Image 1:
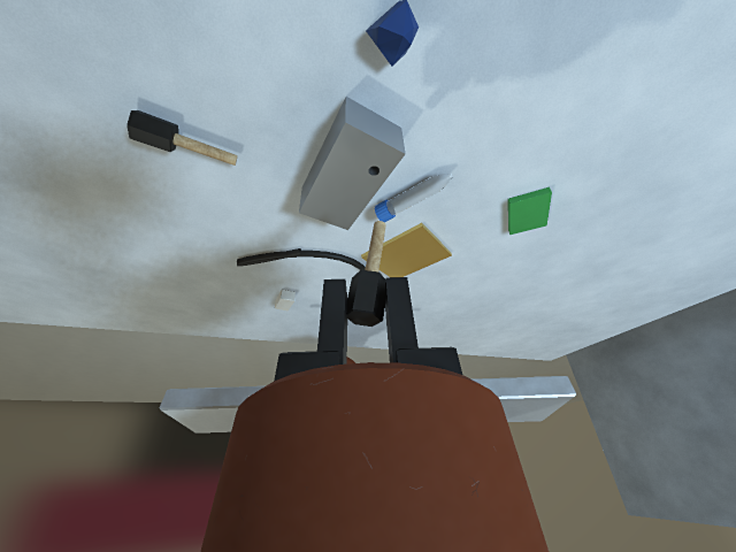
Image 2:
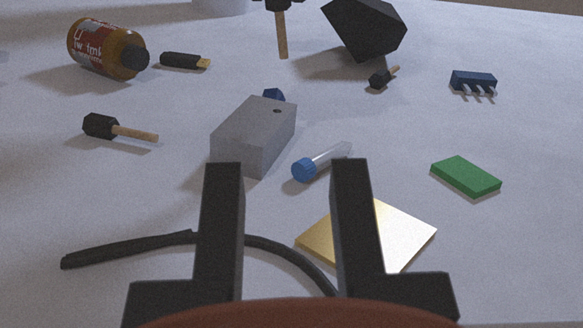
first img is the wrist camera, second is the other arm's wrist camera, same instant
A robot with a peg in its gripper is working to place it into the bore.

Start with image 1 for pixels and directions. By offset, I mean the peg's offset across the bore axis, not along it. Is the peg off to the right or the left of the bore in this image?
The right

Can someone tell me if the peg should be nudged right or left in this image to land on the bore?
It should be nudged left.

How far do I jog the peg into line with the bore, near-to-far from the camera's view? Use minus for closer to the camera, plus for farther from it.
-1.6 mm

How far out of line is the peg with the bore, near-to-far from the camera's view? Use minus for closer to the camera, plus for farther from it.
+1.6 mm

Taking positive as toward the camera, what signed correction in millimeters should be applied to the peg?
+1.6 mm

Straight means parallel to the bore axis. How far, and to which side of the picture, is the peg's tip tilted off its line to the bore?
11° to the right
